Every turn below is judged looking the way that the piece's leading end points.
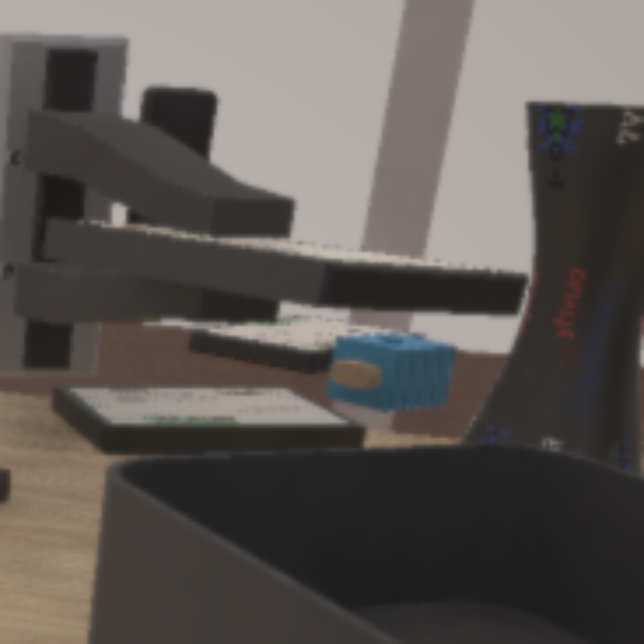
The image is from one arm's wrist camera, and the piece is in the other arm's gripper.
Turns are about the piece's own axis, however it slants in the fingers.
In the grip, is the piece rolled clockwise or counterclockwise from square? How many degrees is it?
4° counterclockwise
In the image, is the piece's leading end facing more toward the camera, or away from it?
Toward
